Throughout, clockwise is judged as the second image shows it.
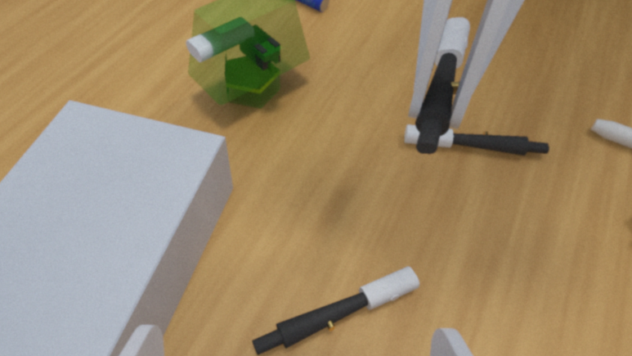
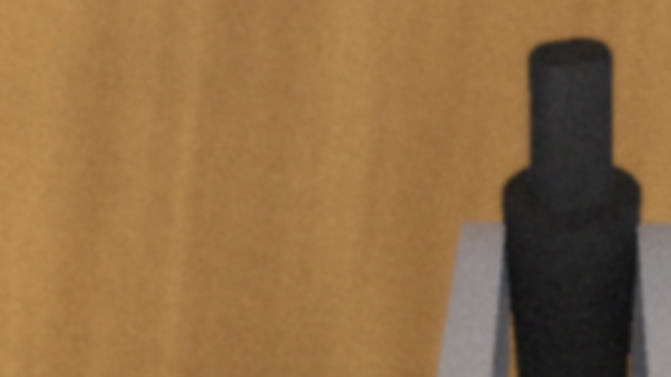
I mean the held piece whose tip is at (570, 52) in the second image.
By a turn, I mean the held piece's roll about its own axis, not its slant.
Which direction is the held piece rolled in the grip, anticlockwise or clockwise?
anticlockwise
